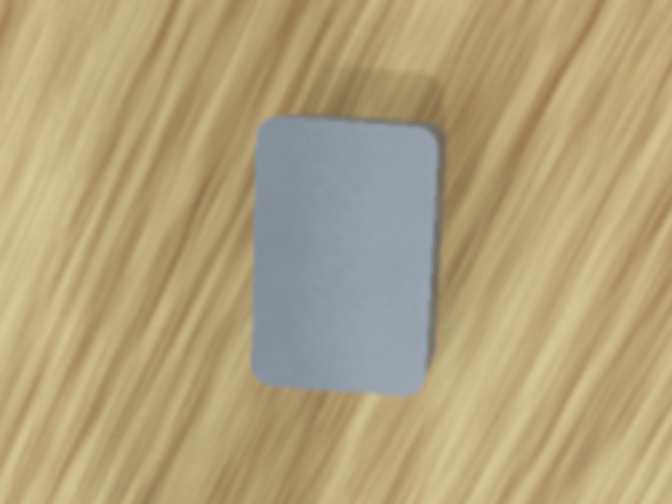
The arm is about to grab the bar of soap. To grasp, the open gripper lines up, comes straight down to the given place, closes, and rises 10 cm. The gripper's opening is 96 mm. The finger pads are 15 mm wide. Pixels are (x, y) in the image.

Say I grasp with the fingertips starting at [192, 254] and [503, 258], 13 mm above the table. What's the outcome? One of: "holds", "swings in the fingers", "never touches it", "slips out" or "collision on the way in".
holds
